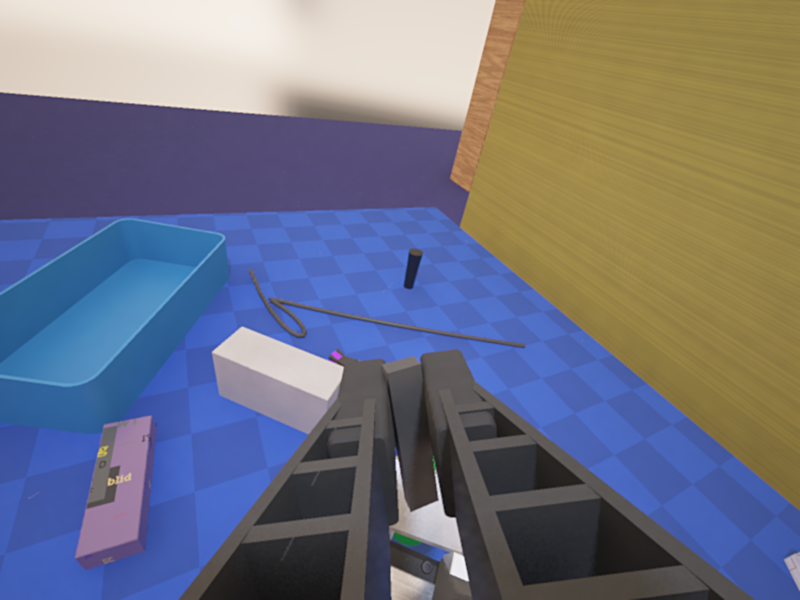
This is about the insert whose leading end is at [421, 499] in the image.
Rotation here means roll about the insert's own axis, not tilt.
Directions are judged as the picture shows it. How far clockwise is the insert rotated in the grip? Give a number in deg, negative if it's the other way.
-17
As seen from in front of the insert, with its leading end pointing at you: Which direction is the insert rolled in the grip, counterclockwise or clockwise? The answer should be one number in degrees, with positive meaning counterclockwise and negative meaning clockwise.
-17
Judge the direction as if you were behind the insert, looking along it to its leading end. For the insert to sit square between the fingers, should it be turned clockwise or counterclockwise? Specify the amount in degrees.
17 degrees clockwise
